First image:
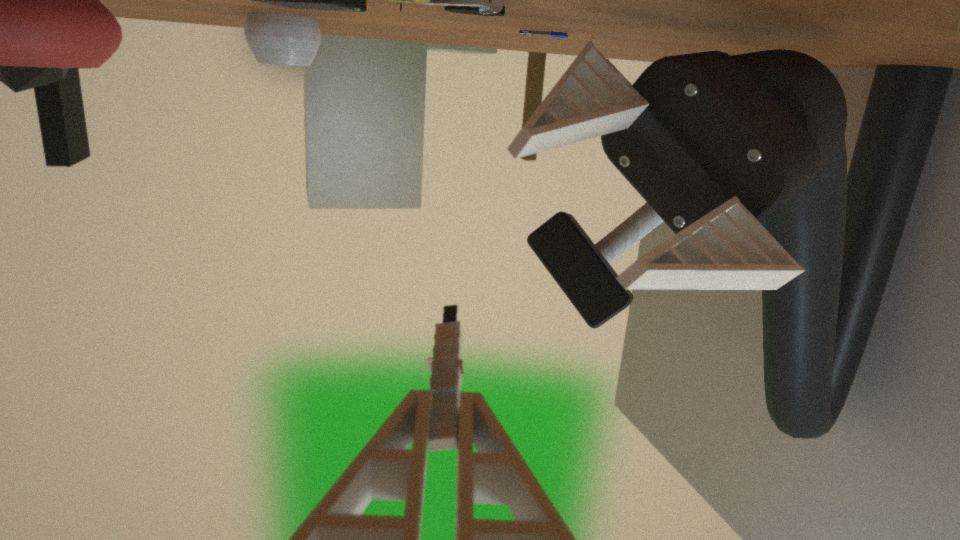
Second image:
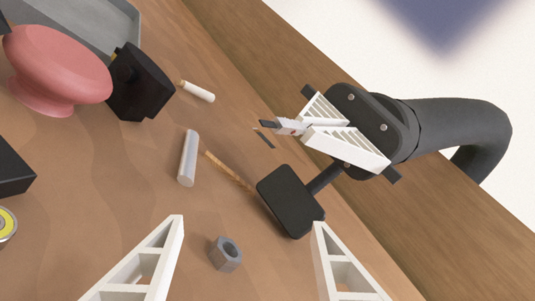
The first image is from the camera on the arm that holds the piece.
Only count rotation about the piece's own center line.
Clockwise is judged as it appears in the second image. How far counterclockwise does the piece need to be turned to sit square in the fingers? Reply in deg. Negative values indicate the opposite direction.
10.6
